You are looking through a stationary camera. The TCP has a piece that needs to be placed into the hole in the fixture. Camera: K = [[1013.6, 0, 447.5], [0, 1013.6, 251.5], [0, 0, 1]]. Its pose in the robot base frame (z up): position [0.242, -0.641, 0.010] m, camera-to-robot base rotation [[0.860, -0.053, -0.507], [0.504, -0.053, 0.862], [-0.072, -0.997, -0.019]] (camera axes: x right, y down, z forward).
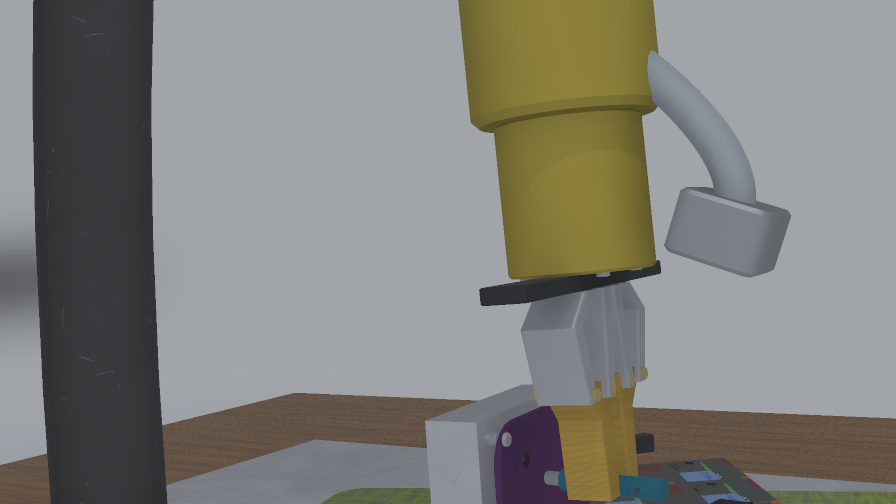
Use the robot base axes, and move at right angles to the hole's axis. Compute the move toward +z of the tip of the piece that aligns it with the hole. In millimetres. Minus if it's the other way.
5.7
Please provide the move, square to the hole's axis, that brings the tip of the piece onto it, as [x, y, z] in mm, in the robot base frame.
[0.0, 2.7, 5.7]
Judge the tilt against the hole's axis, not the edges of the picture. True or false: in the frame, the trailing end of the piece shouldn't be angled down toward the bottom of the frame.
True
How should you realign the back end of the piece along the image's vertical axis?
Tilt it up
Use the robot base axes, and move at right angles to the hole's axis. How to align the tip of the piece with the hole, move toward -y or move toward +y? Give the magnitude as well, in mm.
2.7 mm +y
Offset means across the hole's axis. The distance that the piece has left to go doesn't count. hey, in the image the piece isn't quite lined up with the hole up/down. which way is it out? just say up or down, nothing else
down
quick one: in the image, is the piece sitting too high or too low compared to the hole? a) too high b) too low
b
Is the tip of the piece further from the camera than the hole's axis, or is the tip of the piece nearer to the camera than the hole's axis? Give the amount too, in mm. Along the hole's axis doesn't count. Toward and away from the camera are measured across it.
1.1 mm nearer
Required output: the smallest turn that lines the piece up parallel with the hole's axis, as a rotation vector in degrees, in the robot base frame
[0, 1, 10]
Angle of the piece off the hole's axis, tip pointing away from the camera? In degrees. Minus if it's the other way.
10
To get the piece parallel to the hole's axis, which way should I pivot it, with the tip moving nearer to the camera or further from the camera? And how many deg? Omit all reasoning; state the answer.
10 deg nearer
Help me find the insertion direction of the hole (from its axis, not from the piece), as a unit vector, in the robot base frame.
[-1.00, 0.00, 0.00]
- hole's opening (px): (526, 460)
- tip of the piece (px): (547, 477)
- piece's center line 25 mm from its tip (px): (601, 483)
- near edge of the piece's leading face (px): (543, 477)
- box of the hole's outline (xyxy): [523, 452, 529, 468]
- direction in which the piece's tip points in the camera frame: [-0.76, 0.06, 0.65]
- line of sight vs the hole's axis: 64 deg
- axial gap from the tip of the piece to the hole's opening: 10.2 mm
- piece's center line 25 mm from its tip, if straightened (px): (606, 481)
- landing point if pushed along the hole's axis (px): (524, 475)
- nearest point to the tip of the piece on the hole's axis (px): (549, 461)
